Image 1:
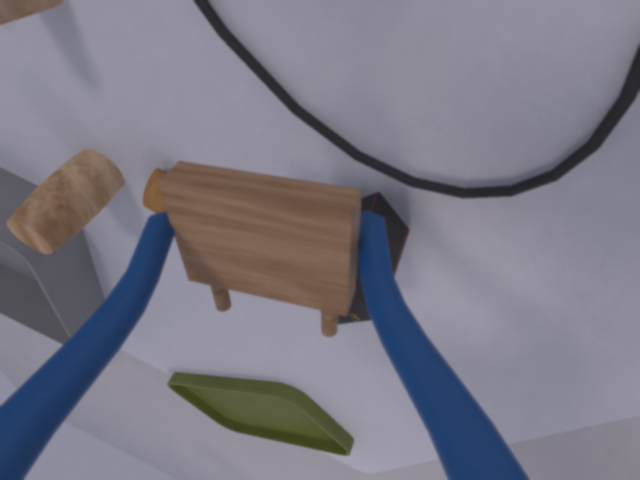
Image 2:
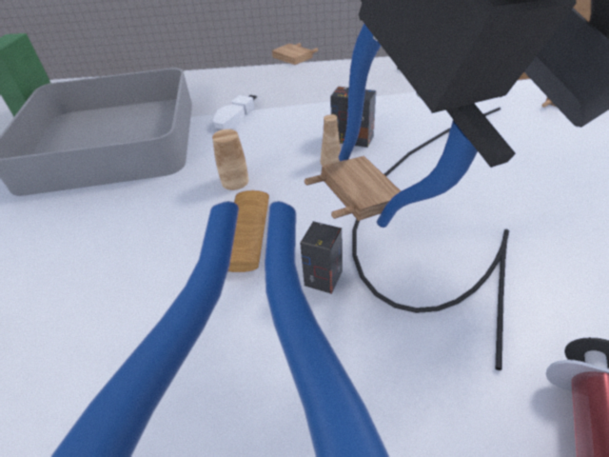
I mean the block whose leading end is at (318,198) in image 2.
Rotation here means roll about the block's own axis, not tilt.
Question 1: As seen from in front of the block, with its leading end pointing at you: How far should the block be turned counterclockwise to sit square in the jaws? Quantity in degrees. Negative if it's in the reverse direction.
-16

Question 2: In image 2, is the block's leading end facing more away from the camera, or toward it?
toward

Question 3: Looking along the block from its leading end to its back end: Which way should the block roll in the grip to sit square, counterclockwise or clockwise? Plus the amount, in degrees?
clockwise, 16°

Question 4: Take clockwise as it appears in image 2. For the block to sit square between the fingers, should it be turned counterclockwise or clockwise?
clockwise
